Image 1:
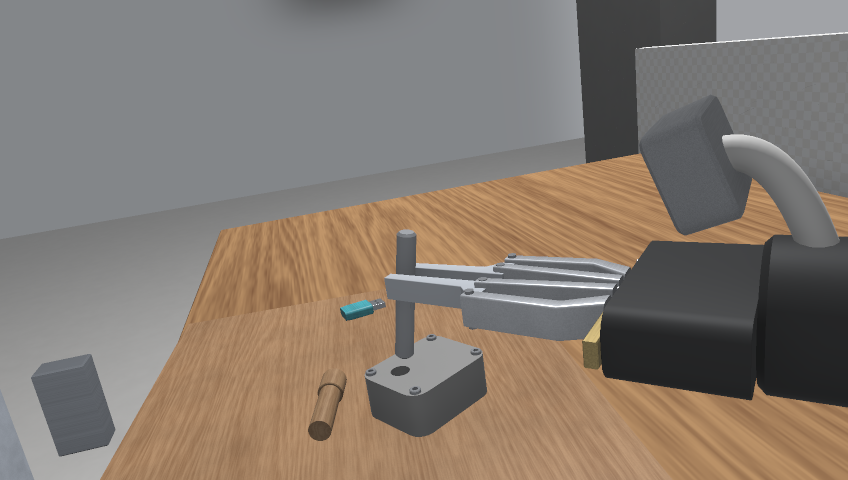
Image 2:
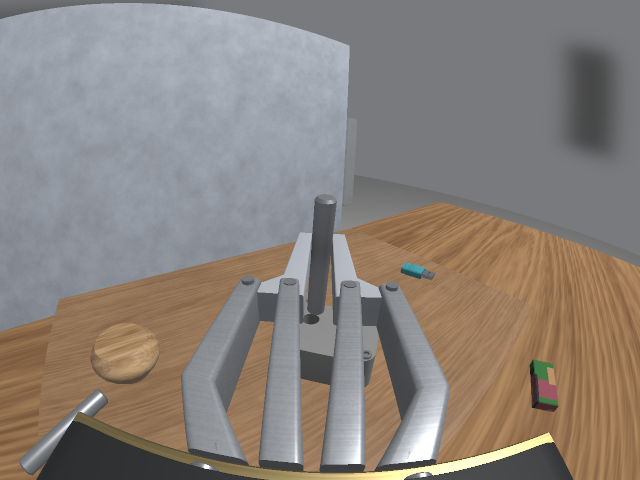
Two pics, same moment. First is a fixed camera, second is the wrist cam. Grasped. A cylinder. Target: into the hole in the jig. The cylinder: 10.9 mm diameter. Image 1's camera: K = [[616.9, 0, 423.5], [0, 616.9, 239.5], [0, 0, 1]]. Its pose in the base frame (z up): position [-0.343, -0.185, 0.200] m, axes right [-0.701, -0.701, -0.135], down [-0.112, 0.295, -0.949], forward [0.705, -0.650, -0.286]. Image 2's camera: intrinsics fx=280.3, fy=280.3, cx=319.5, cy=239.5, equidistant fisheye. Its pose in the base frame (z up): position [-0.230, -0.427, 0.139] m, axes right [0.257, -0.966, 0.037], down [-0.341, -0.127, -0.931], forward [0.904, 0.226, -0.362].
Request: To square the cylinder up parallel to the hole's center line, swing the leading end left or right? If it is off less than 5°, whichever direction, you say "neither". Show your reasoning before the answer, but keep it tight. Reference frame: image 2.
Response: Leading end at (315, 310)
50 mm back along its center line: (321, 243)
If it were straight, that would be at (318, 236)
The difference has a component of 3.5 px right
At about 1.85 px/mm, that's 3.5 / 1.85 = 1.9 mm
Its upper end leans asin(1.9 / 50) = 2° that way, so its leading end points left
=> neither
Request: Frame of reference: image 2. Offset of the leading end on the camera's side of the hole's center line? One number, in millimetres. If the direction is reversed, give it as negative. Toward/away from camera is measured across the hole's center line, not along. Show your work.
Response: Image 2: leading end at (315, 310), hole at (310, 318)
Image 1: leading end at (404, 355), hole at (400, 370)
Let g be the gap along the axis, d the offset away from image 2's camera, and s the offset to the right in image 2
s ≈ 3.0 mm
In image 2 it looks 5.5 mm out along the axis: 0.79 g + 0.61 d - 0.01 s = 5.5
In image 1 it looks 3.9 mm across the axis (right is positive): -0.8 d + 0.6 s = 3.9
Solving: g = 9.0 mm, d = -2.6 mm
=> 2.6
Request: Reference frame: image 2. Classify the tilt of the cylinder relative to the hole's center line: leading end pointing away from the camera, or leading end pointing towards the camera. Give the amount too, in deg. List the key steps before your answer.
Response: Leading end at (315, 310)
50 mm back along its center line: (321, 243)
If it were straight, that would be at (318, 236)
The difference has a component of 5.4 px towards the camera
At about 0.67 px/mm, that's 5.4 / 0.67 = 8.1 mm
Its upper end leans asin(8.1 / 50) = 9° that way, so its leading end points away from the camera
=> Away, 9°
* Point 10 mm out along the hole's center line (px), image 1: (397, 355)
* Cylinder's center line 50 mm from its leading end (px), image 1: (405, 276)
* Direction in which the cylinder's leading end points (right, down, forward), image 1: [-0.03, 0.94, 0.33]
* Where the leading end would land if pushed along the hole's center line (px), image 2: (315, 321)
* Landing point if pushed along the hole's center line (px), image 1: (406, 368)
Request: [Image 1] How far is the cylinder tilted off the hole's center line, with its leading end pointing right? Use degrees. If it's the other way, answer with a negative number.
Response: -9
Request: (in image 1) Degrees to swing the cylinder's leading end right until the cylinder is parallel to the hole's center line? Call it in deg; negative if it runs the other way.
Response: 9
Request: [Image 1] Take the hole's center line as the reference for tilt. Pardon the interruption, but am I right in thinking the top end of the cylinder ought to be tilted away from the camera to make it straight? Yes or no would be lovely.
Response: Yes
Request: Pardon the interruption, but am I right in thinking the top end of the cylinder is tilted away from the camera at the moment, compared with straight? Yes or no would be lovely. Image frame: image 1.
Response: No
